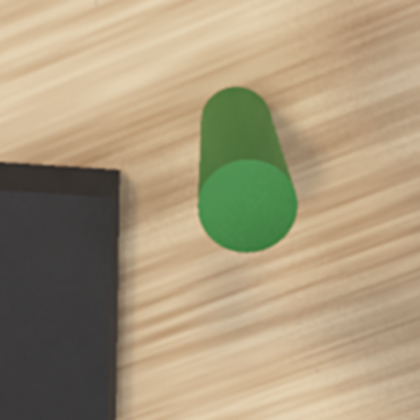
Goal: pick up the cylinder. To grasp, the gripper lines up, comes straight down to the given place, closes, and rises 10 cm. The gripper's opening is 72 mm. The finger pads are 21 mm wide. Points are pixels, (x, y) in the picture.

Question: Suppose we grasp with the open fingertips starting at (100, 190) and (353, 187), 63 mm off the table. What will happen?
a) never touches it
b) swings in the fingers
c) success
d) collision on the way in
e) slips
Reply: c
